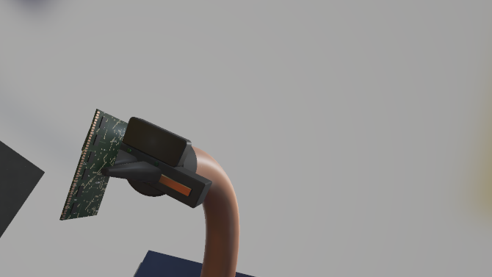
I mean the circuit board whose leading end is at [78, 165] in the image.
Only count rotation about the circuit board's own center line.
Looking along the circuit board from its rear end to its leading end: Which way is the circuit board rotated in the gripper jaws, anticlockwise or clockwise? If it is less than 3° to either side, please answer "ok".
Clockwise
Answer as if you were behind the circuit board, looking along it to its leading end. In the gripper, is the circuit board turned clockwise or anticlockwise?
Clockwise
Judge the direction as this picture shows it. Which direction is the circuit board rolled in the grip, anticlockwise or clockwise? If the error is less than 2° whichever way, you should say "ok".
Anticlockwise
